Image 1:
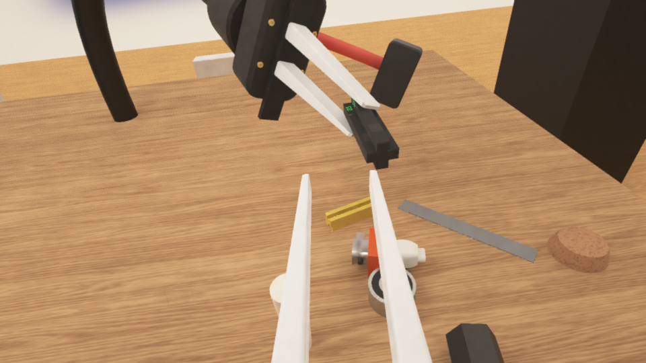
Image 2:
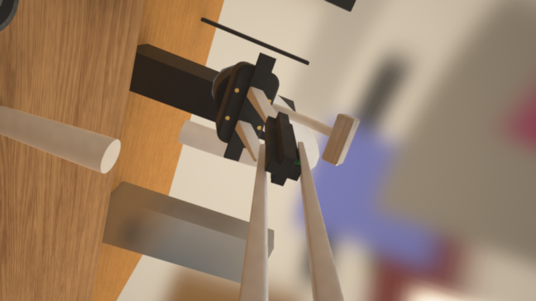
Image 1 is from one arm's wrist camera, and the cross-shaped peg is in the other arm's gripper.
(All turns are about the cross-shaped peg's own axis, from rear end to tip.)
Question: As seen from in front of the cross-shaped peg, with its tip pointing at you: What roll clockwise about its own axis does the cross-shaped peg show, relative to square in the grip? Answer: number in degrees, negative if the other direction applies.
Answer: -25
